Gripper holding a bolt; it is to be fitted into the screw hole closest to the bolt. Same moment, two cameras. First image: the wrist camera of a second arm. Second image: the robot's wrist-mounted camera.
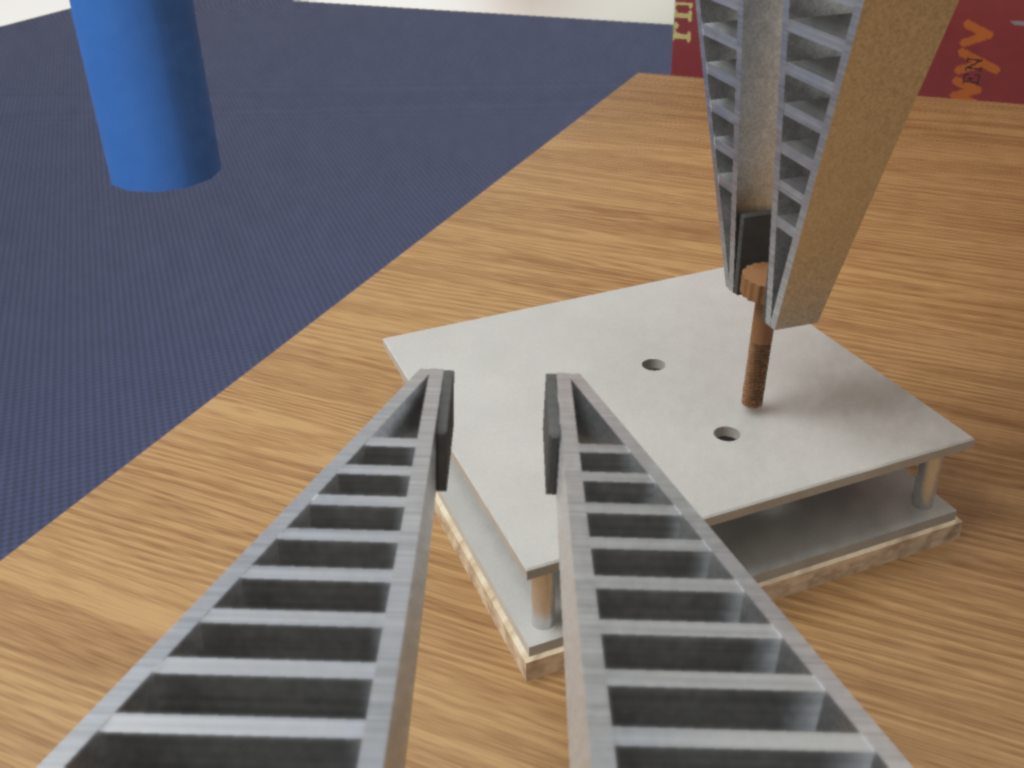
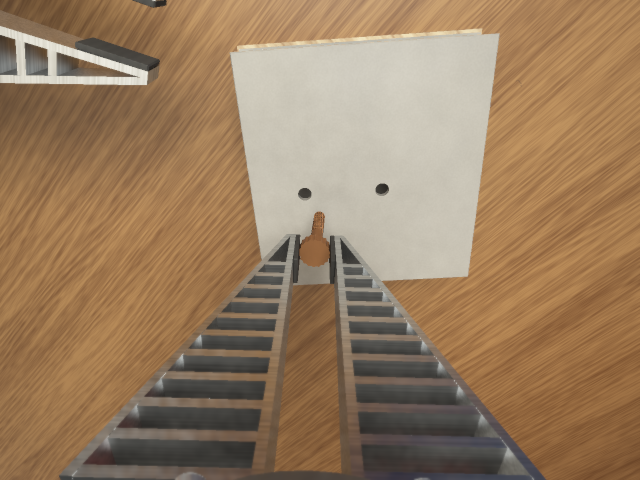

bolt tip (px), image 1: [751, 403]
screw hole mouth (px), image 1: [727, 433]
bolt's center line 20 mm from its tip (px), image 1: [762, 328]
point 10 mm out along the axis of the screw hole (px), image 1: [730, 396]
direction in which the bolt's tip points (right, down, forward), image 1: [0.01, 0.83, 0.56]
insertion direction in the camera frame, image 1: [0.03, 0.86, 0.52]
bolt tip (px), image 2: [319, 216]
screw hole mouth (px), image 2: [304, 194]
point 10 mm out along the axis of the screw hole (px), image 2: [304, 203]
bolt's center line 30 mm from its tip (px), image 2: [315, 249]
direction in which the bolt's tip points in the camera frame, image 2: [0.06, -0.47, 0.88]
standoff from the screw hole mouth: 2.2 mm
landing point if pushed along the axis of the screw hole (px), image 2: [319, 214]
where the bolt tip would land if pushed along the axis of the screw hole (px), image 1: [750, 410]
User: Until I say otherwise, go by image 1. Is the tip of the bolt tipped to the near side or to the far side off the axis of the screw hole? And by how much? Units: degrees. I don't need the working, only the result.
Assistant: far side, 2°
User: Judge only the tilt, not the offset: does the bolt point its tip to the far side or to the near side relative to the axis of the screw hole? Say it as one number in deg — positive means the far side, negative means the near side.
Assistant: +2
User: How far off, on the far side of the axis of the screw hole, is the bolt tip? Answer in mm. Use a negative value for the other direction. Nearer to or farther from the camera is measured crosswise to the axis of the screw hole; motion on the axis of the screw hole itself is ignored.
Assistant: +10.7
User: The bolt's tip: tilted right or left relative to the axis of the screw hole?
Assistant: left
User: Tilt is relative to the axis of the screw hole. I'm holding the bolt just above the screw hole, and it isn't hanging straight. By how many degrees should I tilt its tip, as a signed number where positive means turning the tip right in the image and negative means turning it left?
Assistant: 2°
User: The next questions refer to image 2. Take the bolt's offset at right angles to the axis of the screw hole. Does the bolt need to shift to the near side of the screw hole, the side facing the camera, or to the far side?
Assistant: near
